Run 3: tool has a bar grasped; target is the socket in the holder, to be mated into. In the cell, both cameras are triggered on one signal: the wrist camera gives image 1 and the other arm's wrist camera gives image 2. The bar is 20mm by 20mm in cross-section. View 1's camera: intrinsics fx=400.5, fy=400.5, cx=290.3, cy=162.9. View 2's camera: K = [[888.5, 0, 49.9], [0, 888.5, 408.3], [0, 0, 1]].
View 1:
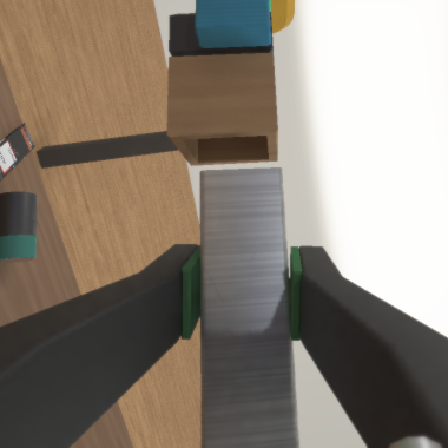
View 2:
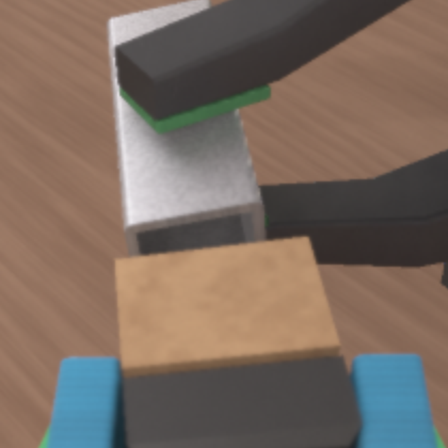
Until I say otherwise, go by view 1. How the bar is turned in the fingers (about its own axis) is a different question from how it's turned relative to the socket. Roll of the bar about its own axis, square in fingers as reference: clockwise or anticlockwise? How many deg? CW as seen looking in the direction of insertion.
4° clockwise
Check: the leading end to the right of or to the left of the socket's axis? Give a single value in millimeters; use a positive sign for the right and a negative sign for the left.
3.1
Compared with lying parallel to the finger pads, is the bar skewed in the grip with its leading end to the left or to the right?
left
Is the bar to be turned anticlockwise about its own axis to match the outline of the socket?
yes
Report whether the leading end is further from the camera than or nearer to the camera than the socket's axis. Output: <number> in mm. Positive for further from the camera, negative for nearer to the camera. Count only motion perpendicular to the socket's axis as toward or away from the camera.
0.6
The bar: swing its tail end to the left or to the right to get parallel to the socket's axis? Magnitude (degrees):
0°
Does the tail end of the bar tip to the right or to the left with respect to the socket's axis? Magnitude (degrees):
0°
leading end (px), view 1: (242, 178)
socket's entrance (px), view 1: (229, 150)
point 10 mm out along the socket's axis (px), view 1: (230, 187)
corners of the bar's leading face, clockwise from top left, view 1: (199, 170), (282, 167), (277, 185), (207, 188)
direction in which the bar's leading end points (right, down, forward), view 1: [-0.07, -0.96, 0.27]
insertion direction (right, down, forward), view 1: [-0.06, -0.96, 0.27]
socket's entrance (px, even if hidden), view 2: (211, 315)
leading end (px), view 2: (199, 266)
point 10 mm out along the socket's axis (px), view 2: (204, 271)
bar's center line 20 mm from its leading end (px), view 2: (186, 187)
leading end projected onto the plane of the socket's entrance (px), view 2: (204, 300)
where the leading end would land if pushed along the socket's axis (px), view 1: (241, 151)
